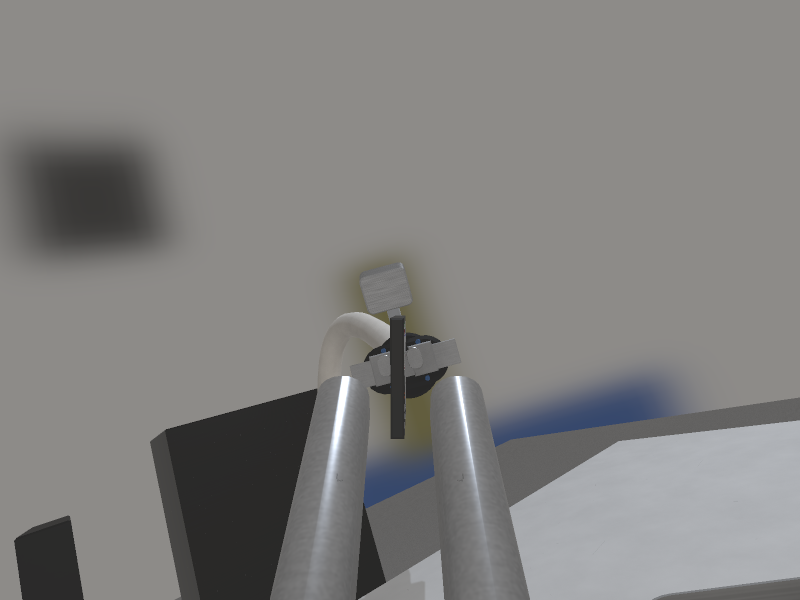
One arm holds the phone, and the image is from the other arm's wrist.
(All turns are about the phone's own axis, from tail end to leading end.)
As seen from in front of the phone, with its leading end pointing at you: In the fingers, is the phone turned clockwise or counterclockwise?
clockwise
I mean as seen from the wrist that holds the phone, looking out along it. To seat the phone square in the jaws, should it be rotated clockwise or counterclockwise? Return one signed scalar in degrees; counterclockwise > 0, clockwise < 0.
-15
